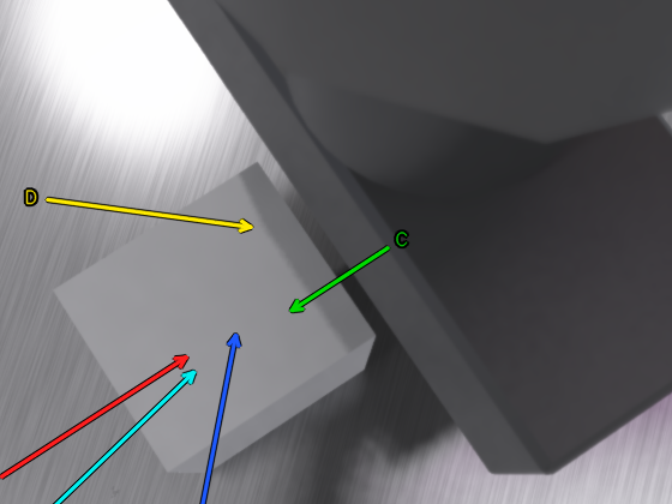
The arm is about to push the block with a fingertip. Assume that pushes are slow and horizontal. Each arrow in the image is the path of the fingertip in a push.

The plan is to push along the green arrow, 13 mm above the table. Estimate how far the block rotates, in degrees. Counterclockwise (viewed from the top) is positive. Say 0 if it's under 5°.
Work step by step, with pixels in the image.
The push goes from (387, 248) to (291, 310).
In the image, it goes mostly left.
The center of mass is at (229, 335). Projected to the push's height, it's at (236, 344).
The push's line passes through the center of mass.
Pushing left, through the center of mass, slides it with almost no turn.
Answer: 0
